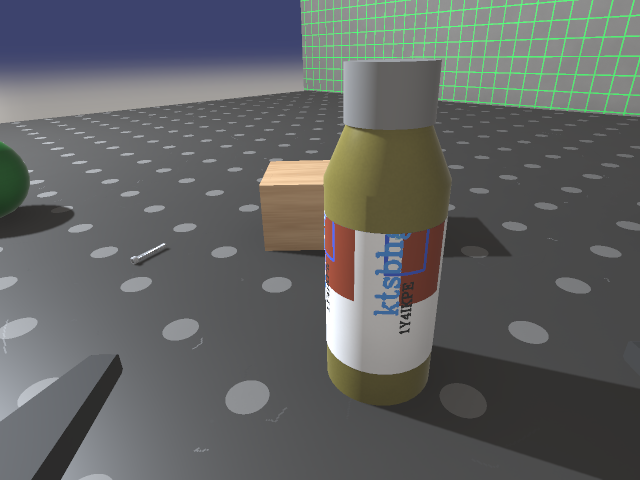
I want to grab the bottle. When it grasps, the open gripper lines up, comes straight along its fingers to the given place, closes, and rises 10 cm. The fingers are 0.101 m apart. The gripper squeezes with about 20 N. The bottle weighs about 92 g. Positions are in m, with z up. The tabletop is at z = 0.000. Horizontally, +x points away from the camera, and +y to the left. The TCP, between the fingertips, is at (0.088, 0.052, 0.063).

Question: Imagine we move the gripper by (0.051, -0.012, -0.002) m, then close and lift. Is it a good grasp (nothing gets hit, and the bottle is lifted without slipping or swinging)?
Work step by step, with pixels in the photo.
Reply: Open fingertips: (232, 252) and (552, 244)
Their height above the table: 0.061 m
Way in: clear.
The fingers overlap it by 0.007 m from their tips.
They meet a corner or a slope.
That's too steep for friction to hold.
Answer: No

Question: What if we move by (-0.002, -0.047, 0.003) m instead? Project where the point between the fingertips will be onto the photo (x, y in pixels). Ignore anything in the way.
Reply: (619, 346)

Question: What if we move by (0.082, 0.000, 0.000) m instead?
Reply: (347, 208)
